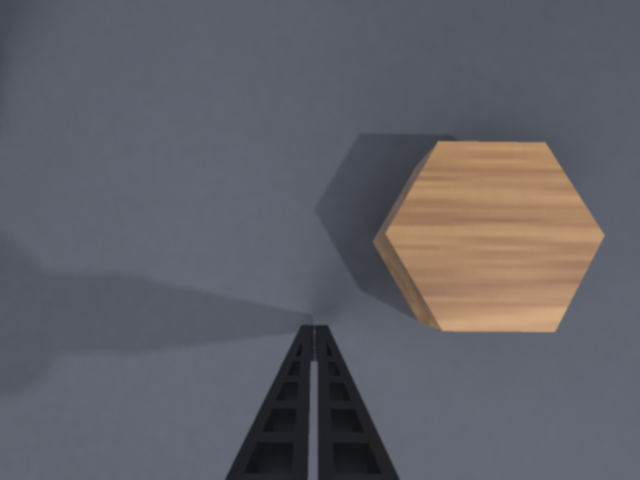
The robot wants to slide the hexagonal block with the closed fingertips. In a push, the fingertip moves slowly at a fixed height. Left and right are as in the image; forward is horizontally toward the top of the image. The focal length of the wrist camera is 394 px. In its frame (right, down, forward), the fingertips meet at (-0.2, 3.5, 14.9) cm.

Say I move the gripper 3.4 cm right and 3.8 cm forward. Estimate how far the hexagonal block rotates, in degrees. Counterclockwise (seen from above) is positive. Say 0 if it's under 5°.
-12
